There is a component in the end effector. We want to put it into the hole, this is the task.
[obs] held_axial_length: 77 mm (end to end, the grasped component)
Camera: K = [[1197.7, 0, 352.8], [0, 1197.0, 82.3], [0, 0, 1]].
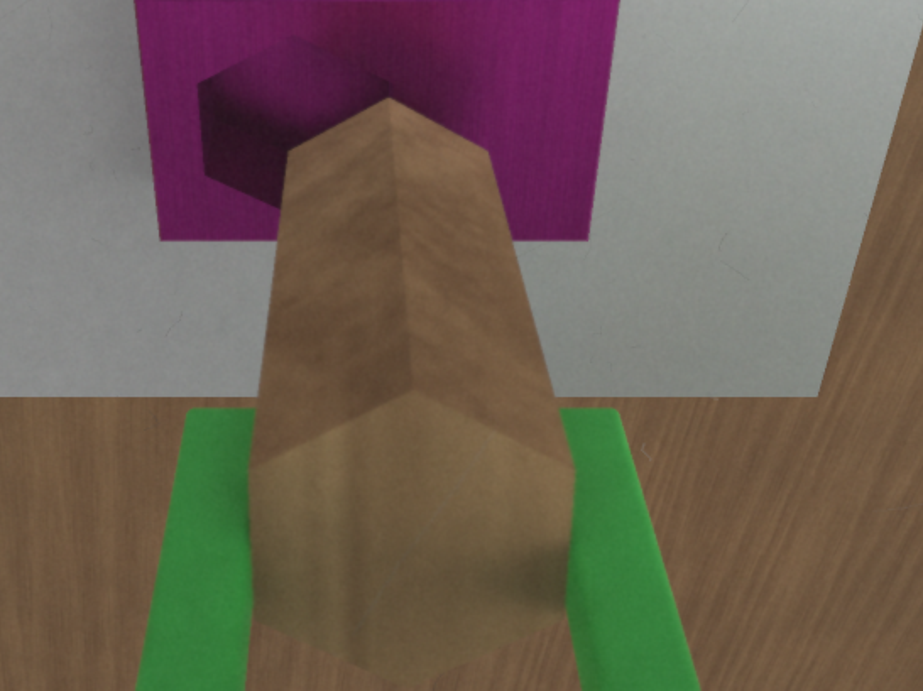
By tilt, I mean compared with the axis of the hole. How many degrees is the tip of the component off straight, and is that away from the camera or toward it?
12°, away from the camera

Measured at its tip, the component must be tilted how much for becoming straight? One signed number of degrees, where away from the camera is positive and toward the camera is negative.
-12°

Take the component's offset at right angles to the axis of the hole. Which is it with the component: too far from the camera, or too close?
Too far from the camera, 3.1 mm.

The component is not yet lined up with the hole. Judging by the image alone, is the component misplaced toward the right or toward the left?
Toward the right
